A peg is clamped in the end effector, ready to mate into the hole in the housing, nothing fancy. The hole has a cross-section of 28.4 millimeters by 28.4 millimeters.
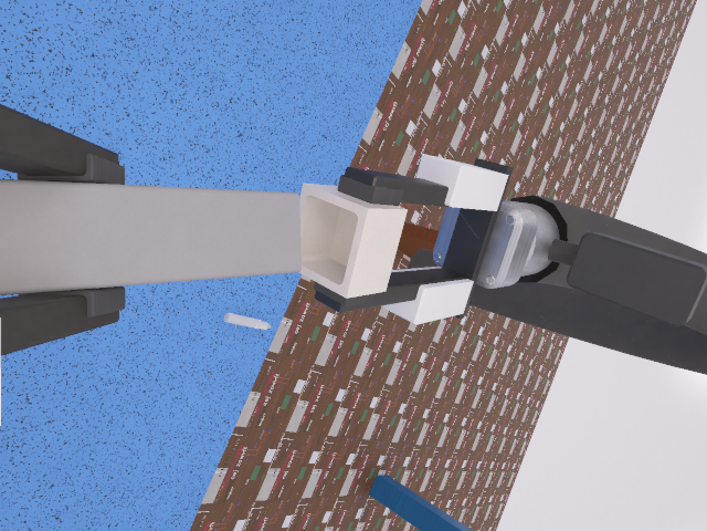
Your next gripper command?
Swing the peg's back end 8° towards the camera, pivoting on its leading end. Twist it 20° clockwise, as seen from its back end. Move the peg 2.6 mm down in the image and 0.7 mm away from the camera. Then guide it straight in.
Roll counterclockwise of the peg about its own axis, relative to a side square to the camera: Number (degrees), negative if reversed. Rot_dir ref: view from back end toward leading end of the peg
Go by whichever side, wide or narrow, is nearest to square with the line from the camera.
1
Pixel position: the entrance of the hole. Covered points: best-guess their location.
[324, 239]
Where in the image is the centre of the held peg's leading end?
[278, 233]
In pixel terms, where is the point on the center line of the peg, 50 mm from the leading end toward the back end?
[130, 235]
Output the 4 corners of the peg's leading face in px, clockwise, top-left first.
[257, 198], [299, 192], [301, 272], [260, 270]
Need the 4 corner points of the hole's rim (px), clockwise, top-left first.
[306, 193], [359, 214], [341, 286], [292, 260]
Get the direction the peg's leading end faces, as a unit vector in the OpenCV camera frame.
[0.75, -0.06, 0.65]
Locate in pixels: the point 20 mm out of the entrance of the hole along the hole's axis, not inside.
[285, 240]
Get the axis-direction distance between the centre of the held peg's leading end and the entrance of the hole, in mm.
23.5 mm
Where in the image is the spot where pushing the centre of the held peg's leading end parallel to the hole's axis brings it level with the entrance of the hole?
[325, 232]
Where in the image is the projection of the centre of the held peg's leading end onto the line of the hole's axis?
[277, 240]
